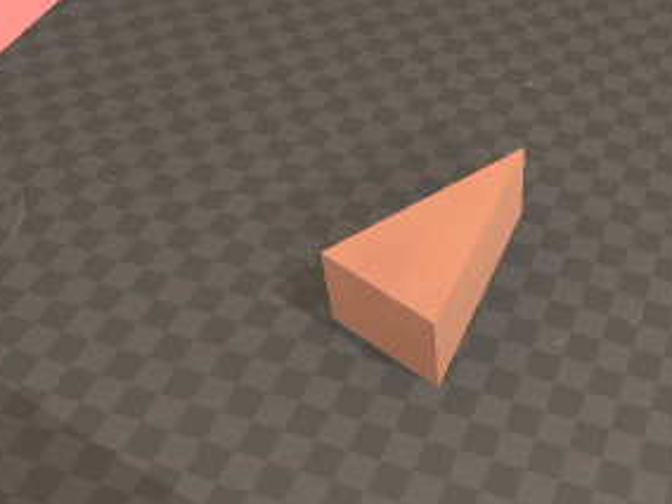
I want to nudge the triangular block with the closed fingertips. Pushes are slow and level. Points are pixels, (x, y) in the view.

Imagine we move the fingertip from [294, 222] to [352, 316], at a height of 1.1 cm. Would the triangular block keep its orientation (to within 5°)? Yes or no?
No
